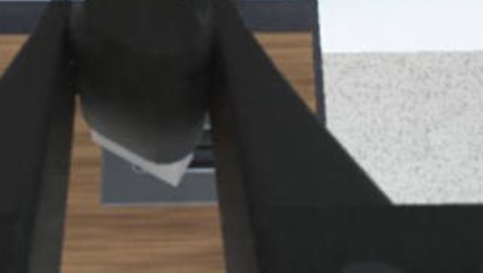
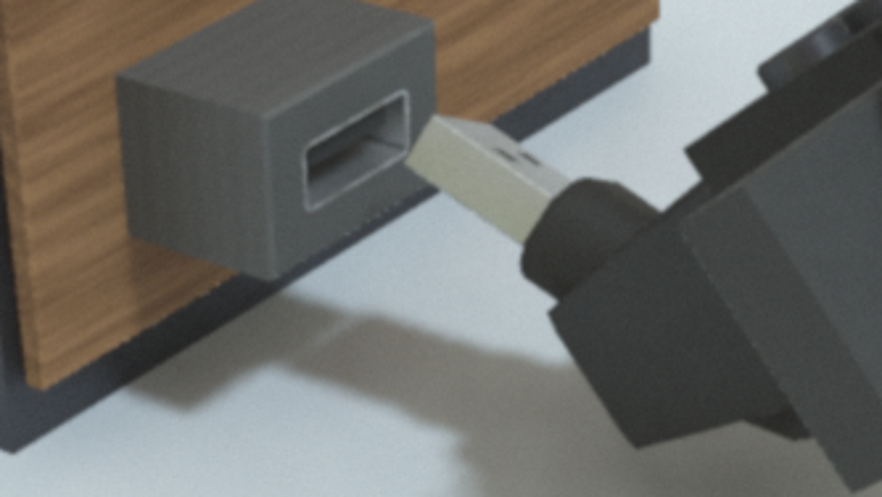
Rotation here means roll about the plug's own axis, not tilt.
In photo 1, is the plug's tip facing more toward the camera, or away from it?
Away

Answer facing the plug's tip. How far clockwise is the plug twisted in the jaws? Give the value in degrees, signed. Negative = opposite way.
-29

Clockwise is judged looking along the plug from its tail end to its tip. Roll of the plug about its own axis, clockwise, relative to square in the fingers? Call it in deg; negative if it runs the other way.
29

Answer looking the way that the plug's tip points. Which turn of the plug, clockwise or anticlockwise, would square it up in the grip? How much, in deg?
Anticlockwise, 29°

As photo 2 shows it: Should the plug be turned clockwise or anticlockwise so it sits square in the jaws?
Anticlockwise
